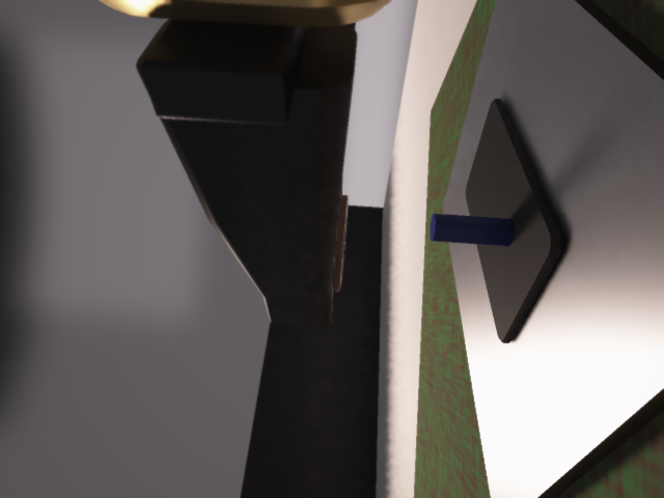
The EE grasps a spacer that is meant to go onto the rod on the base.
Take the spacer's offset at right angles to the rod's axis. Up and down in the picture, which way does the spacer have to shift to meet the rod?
Up

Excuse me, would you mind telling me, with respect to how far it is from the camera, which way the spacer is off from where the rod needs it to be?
Too near the camera

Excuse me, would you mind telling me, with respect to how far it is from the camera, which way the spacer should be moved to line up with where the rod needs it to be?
Farther from the camera

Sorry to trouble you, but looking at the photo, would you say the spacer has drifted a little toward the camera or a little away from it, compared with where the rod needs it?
toward
